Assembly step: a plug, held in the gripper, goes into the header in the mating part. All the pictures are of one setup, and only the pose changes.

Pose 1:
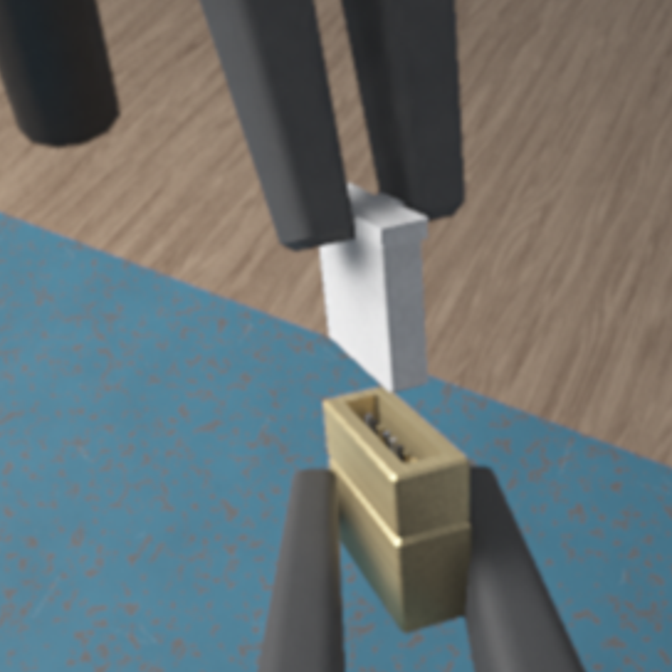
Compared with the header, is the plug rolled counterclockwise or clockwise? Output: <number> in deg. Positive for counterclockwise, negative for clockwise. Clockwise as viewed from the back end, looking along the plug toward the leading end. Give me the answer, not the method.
1

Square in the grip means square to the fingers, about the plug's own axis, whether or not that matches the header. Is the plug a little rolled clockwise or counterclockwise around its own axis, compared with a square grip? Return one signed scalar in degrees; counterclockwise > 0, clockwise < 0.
0

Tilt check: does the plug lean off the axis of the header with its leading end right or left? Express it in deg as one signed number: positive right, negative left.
1

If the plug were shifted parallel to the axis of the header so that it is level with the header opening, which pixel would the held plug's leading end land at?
(380, 438)

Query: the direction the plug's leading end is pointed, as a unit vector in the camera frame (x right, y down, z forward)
[0.15, 0.87, 0.47]

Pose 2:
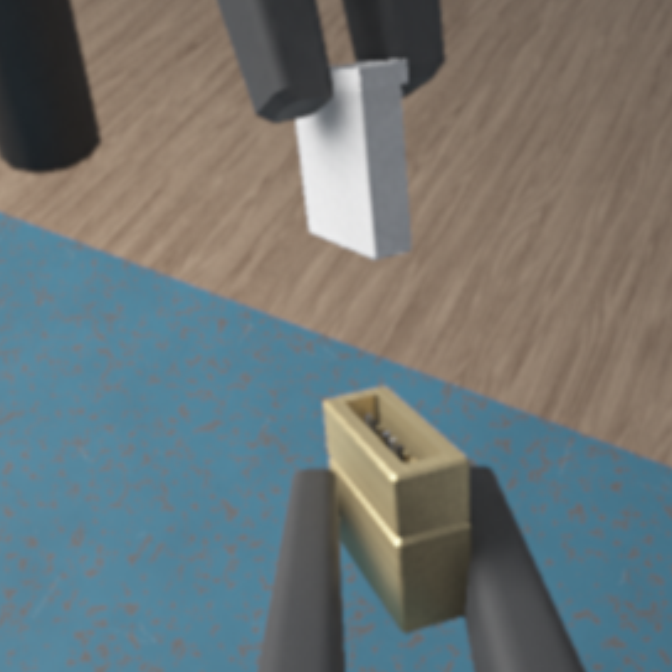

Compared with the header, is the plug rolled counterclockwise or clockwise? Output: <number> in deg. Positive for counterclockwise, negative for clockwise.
2

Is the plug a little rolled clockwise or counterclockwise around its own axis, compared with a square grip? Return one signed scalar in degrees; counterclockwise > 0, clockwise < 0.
0

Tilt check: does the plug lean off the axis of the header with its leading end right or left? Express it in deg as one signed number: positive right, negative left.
1

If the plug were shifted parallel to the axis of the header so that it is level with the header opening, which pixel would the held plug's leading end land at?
(371, 428)

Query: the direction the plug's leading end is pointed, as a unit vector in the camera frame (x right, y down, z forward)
[0.15, 0.90, 0.41]

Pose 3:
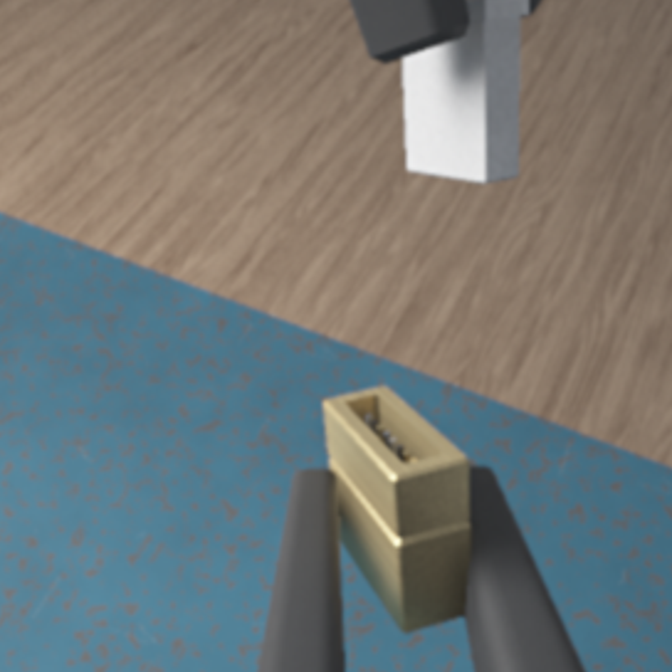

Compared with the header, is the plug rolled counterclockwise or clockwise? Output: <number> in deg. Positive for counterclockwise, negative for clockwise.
2

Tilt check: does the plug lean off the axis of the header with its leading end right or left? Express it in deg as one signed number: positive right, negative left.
0

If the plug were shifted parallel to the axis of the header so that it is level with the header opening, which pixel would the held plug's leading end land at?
(462, 384)

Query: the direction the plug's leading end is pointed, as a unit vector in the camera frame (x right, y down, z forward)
[0.12, 0.91, 0.40]

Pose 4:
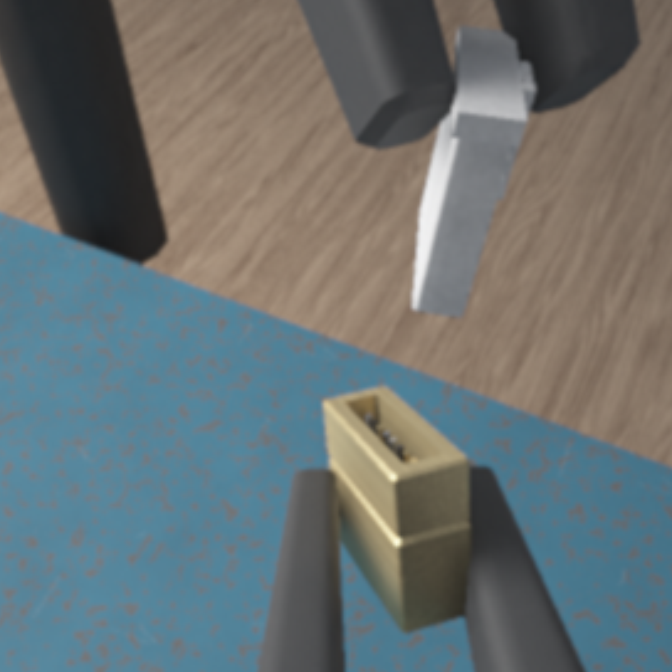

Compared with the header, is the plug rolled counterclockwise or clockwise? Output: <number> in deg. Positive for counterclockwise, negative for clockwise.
-27

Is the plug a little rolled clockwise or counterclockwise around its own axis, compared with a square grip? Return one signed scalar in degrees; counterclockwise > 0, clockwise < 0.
-29

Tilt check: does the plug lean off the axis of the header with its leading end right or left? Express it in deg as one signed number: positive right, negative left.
-13

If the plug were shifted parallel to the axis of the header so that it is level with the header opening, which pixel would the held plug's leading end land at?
(446, 478)

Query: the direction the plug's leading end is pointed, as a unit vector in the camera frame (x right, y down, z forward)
[-0.06, 0.73, 0.68]

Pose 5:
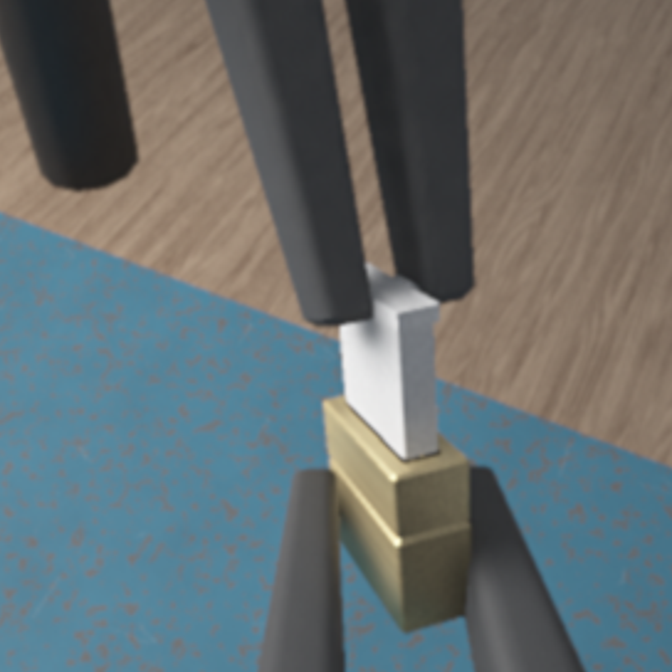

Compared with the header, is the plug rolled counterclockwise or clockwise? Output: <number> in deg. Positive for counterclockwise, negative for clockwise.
0

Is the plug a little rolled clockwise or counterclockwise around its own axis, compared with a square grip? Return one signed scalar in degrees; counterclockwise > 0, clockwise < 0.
0

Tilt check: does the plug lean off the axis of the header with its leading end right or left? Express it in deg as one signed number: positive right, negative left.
0

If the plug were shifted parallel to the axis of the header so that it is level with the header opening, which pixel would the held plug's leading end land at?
(389, 425)

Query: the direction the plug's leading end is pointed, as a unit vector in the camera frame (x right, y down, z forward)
[0.13, 0.89, 0.43]

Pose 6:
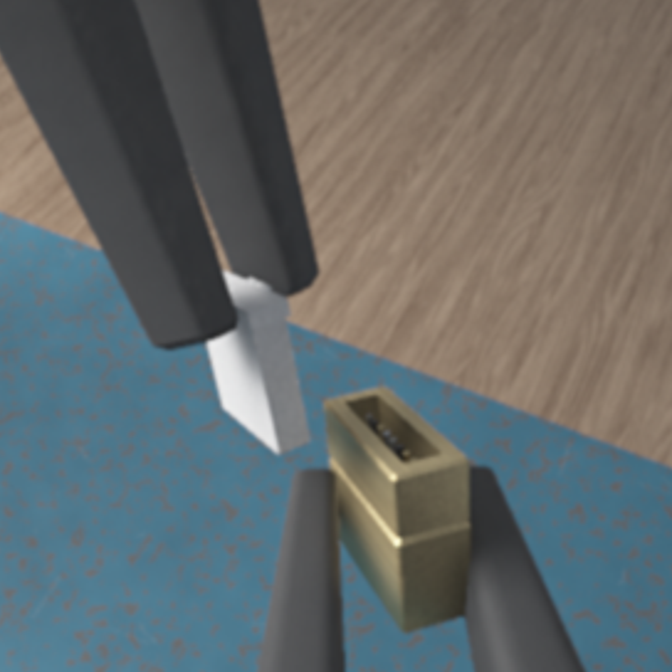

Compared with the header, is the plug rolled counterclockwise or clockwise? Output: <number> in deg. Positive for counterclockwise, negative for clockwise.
8

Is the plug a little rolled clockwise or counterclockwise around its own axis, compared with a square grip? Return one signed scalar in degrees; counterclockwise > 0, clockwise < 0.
-31

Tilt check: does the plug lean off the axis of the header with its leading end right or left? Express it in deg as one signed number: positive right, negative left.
4

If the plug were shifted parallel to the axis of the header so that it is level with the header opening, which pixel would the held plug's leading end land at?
(265, 432)

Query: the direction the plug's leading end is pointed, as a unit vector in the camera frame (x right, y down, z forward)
[0.20, 0.89, 0.41]

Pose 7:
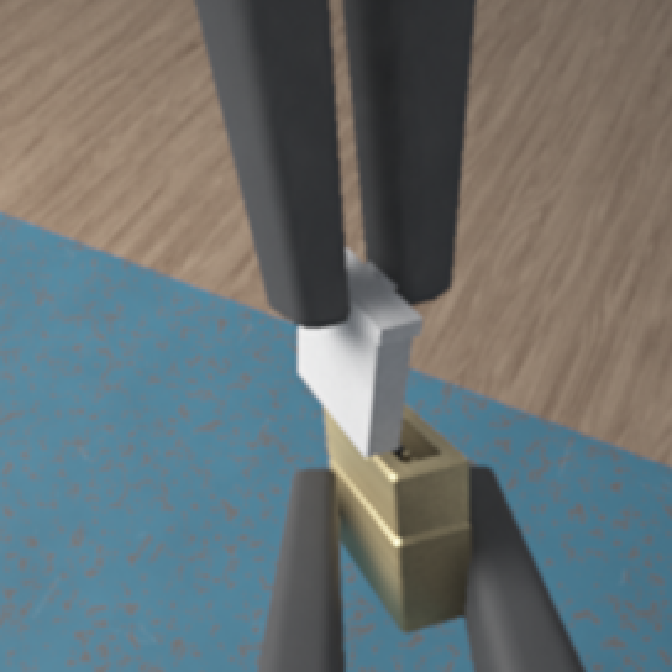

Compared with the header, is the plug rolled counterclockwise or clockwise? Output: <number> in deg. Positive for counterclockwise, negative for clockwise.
6

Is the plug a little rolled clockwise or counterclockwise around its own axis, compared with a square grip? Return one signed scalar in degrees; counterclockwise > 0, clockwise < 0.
0

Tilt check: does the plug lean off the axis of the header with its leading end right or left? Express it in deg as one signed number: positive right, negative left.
-7

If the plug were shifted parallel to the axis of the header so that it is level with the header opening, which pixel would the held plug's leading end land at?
(347, 434)

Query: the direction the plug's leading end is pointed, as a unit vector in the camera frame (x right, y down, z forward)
[0.02, 0.77, 0.64]

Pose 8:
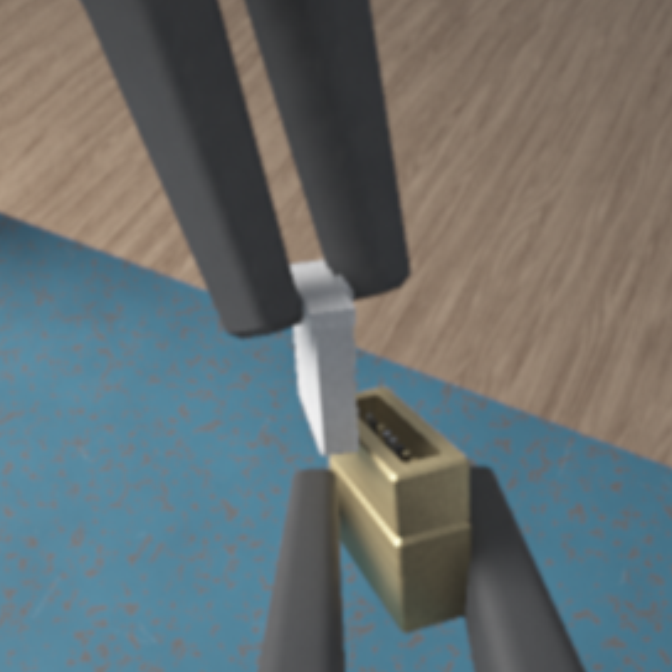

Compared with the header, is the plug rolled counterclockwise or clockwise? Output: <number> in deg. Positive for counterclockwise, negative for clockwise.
-10

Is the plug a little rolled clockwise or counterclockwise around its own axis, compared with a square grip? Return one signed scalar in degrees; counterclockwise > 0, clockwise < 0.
-28

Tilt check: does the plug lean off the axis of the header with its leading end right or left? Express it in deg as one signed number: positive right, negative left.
-1

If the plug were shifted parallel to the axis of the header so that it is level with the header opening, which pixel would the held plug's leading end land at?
(327, 424)

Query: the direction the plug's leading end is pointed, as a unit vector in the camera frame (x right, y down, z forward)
[0.10, 0.89, 0.44]
